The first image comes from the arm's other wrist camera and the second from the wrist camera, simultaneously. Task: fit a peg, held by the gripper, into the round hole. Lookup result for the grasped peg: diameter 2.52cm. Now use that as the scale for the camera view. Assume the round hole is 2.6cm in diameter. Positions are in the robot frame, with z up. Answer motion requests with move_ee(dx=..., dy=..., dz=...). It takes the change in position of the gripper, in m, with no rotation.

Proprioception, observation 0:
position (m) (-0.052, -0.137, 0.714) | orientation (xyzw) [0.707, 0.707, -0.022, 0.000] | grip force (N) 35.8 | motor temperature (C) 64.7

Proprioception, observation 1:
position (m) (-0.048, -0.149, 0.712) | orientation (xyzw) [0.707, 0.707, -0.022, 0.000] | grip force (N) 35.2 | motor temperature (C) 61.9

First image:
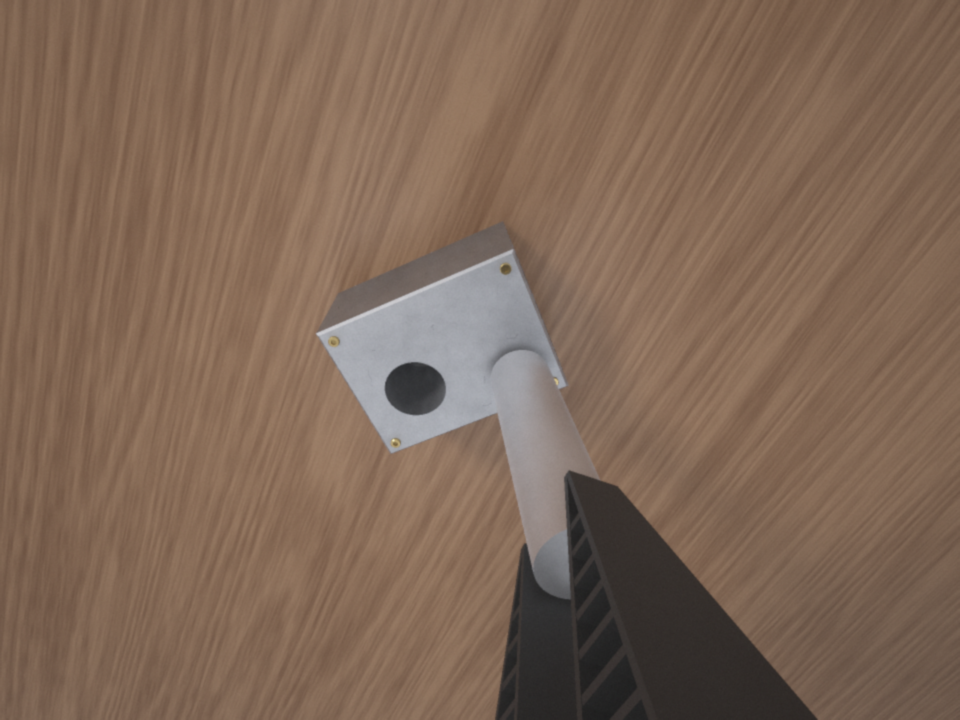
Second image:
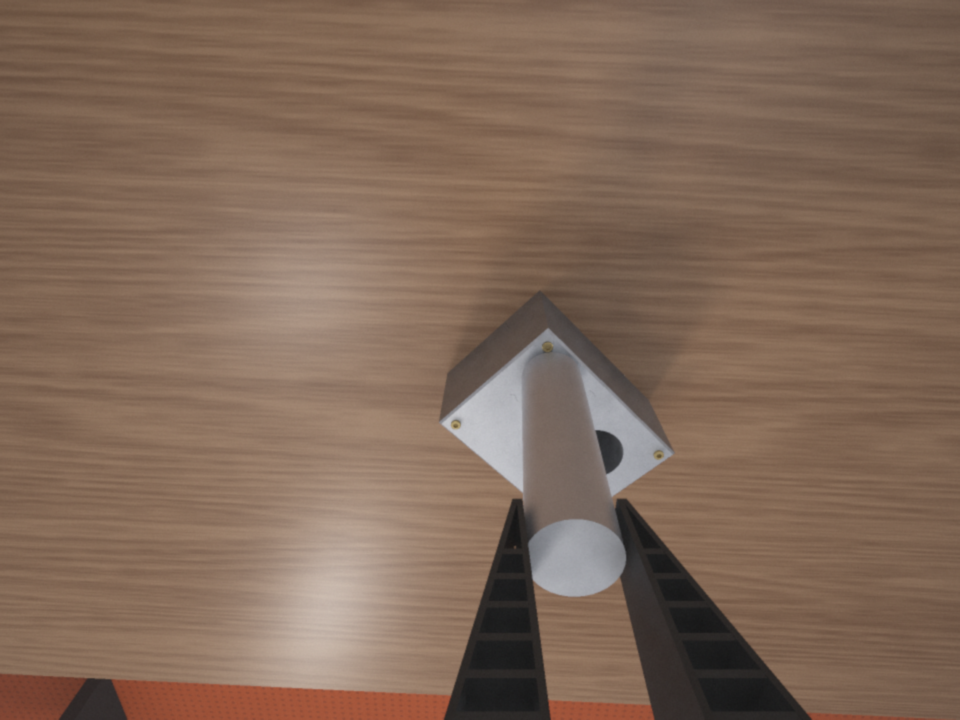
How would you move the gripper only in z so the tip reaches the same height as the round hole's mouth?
move_ee(dx=0.000, dy=0.000, dz=-0.002)
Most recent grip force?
35.2 N
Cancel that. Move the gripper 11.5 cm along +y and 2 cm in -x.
move_ee(dx=-0.020, dy=0.115, dz=0.000)
